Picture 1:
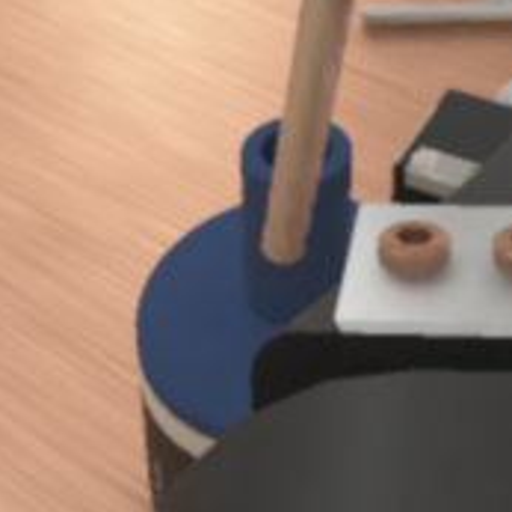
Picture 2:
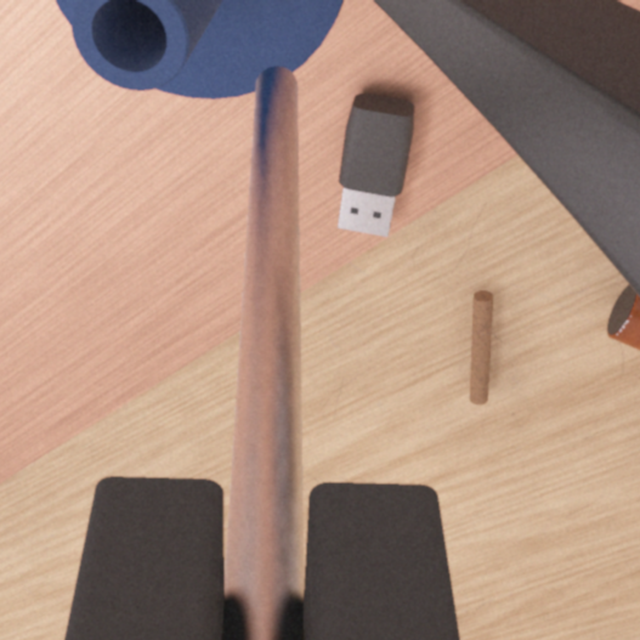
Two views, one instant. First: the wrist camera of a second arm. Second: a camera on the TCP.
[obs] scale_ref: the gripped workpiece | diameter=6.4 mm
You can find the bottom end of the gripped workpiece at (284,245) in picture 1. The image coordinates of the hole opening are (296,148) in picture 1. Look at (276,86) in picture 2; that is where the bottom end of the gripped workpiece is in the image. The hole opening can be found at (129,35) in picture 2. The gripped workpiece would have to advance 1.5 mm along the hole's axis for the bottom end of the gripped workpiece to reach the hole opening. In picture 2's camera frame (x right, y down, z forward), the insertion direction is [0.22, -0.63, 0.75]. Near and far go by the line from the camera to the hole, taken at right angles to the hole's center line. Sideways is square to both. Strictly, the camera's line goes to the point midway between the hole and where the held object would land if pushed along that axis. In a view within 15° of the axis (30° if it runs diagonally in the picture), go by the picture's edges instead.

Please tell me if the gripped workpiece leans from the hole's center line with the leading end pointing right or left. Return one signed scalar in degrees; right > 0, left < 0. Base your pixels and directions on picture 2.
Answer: -7.3
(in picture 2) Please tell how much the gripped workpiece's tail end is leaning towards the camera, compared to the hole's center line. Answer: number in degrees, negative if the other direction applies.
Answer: 10.1
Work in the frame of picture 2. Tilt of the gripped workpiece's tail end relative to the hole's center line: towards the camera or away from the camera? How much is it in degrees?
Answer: 10.1 degrees towards
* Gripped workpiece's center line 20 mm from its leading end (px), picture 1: (300,154)
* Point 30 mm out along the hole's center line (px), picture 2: (62,131)
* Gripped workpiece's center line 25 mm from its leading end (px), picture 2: (274,158)
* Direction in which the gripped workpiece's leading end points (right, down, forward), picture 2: [0.02, -0.57, 0.82]
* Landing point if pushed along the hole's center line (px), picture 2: (278,81)
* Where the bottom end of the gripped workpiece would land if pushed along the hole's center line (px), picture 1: (284,252)
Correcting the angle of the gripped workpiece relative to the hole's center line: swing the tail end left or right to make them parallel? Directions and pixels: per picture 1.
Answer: Left
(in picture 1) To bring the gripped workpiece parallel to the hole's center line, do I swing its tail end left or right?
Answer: Left
